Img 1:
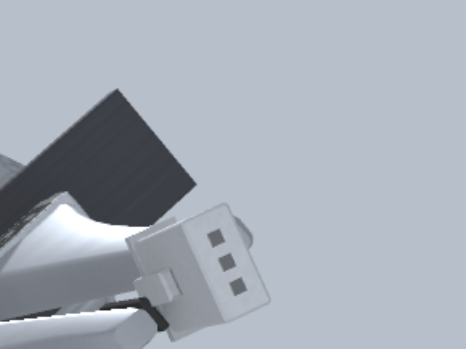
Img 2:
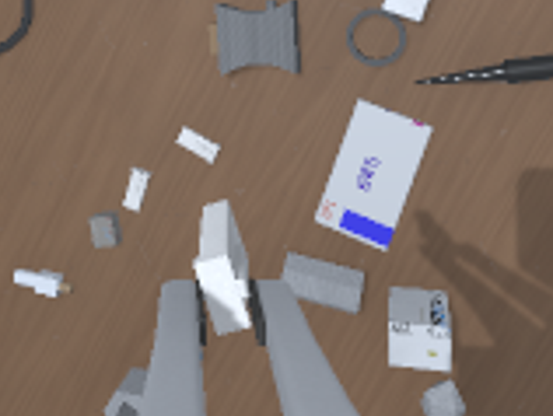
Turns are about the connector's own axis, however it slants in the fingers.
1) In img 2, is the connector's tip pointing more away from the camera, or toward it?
away
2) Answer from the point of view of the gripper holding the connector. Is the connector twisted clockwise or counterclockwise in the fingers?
counterclockwise
